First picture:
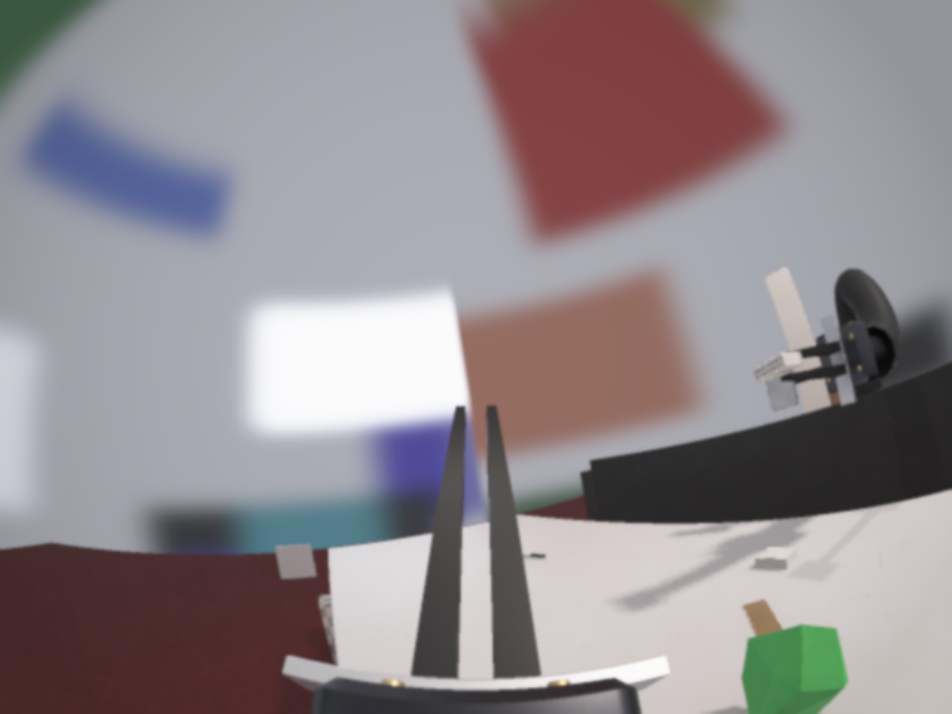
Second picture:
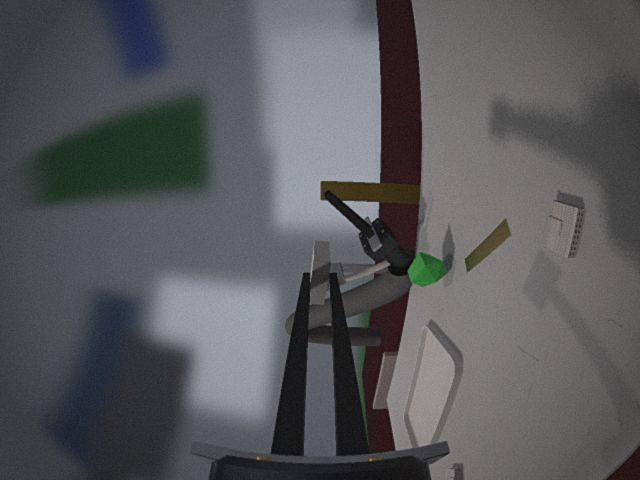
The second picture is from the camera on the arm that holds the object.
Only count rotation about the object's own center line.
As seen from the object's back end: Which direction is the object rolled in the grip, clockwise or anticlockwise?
Clockwise
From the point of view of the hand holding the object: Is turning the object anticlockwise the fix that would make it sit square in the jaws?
Yes
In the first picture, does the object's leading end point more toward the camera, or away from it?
Toward
